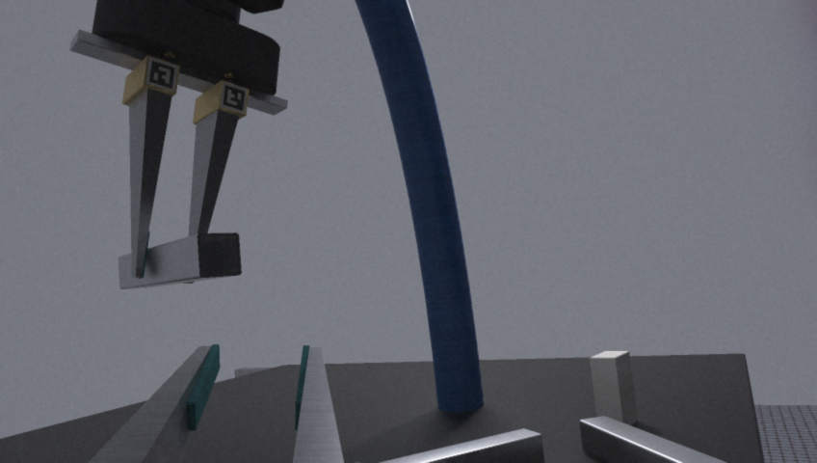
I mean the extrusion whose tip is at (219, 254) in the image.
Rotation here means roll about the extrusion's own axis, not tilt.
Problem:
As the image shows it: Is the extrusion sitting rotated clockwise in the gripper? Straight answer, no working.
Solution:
no
